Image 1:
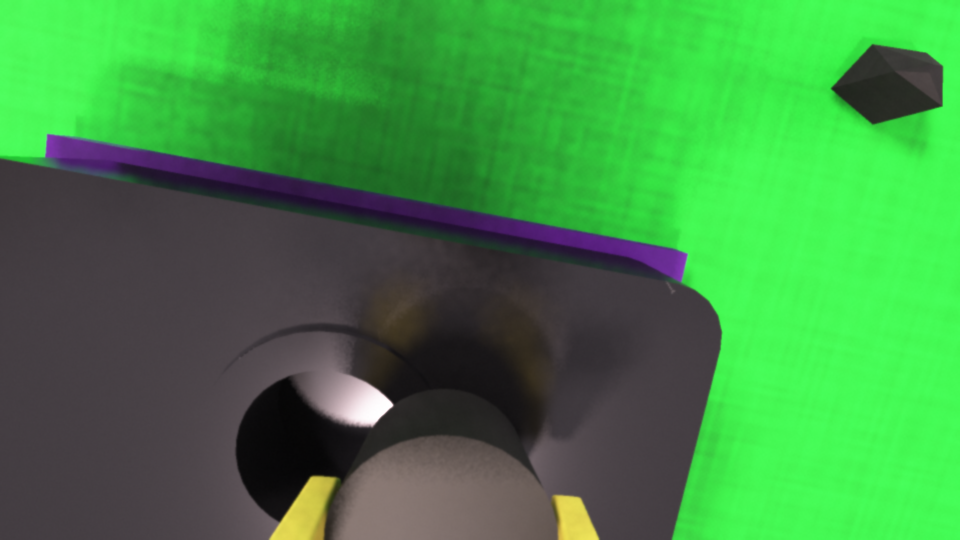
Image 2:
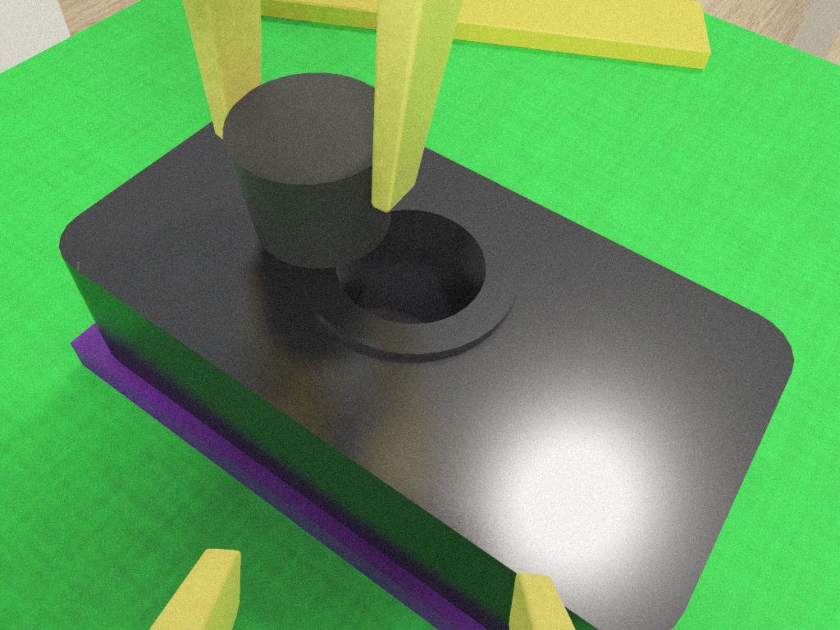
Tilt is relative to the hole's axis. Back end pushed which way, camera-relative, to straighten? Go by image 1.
Away from the camera.

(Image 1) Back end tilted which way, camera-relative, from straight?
Toward the camera.

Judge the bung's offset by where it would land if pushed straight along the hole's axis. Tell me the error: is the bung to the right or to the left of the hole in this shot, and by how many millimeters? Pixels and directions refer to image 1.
To the right, 19 millimeters

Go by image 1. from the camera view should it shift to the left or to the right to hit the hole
to the left

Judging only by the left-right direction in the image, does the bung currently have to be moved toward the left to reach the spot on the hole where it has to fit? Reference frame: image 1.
Yes

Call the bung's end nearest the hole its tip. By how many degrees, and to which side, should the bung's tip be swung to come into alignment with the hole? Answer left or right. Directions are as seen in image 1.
2 degrees, right

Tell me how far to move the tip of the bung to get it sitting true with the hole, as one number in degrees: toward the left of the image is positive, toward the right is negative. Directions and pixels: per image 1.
-2°
